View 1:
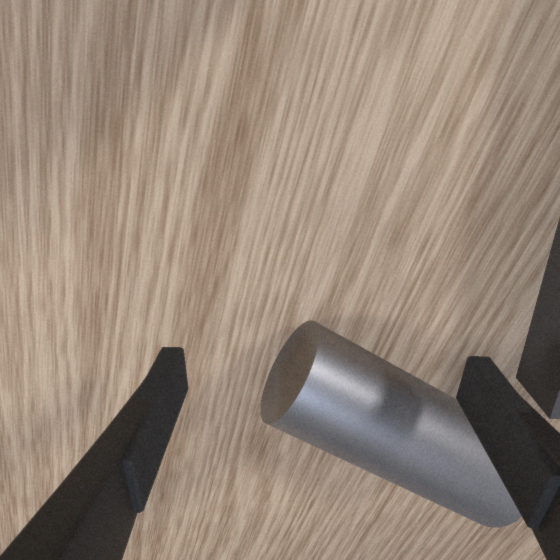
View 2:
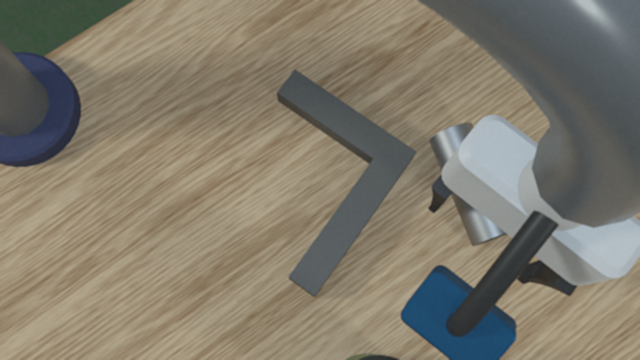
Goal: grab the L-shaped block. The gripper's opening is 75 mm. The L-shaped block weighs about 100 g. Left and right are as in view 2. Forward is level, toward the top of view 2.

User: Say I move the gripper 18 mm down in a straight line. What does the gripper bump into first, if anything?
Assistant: Nothing
